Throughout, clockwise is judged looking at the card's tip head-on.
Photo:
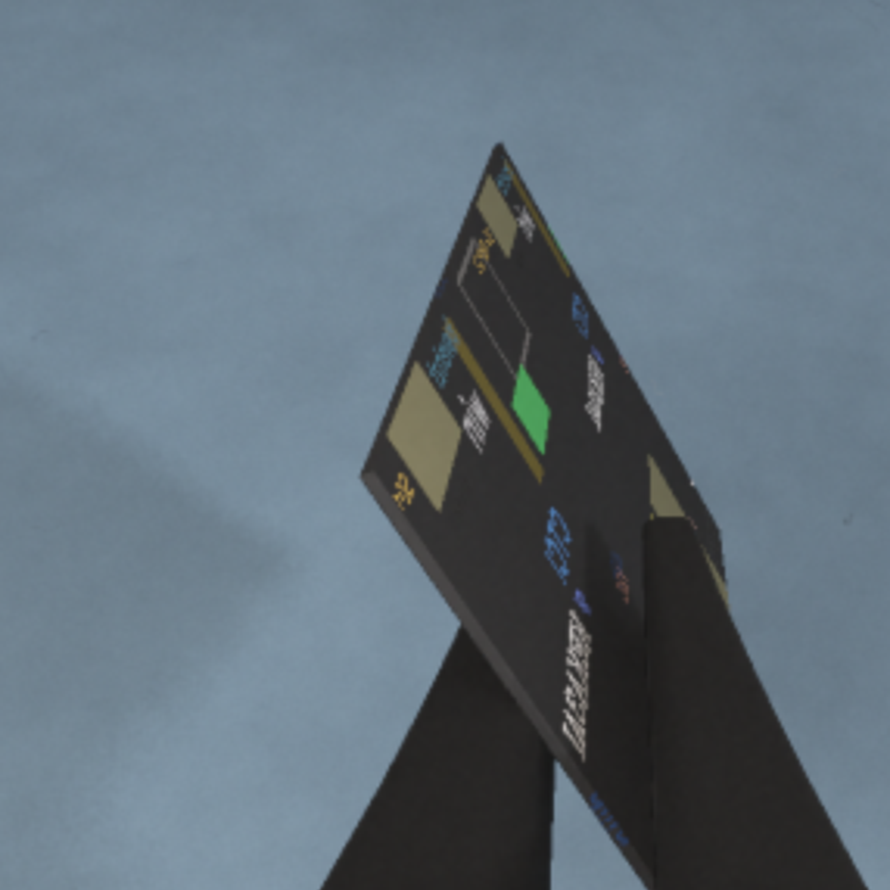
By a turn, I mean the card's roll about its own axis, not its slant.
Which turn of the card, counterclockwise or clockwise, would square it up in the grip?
counterclockwise
